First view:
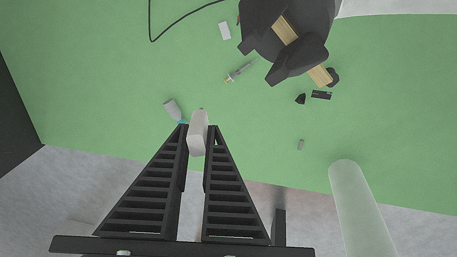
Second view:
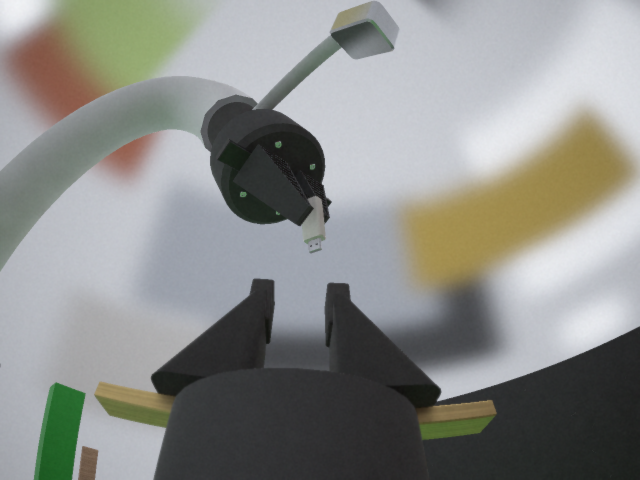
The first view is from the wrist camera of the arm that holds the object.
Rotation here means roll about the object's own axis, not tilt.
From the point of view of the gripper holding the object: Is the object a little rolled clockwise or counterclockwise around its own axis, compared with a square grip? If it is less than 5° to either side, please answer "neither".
counterclockwise
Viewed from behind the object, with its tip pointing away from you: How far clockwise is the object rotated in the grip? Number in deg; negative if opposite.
-12
